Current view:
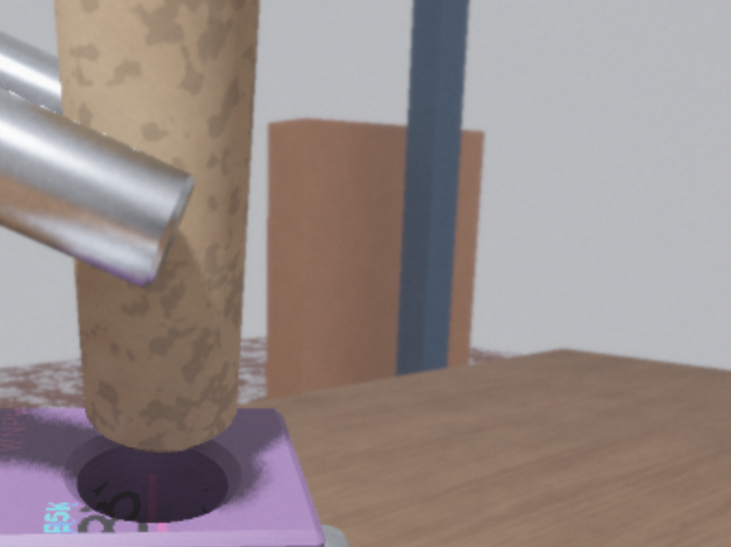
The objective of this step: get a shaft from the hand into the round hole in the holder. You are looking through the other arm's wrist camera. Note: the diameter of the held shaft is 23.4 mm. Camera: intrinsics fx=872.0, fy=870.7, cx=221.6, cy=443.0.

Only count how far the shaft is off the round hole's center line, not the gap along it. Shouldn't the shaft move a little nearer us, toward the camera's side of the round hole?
Yes
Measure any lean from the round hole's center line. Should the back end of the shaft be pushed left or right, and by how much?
Right, 2°
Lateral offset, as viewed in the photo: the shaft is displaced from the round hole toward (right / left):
Right
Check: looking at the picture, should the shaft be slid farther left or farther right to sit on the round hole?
Farther left
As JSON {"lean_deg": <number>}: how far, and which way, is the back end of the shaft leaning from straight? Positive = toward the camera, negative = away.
{"lean_deg": 7}
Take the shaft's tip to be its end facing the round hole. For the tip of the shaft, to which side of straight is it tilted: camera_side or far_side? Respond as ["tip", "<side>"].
["tip", "far_side"]
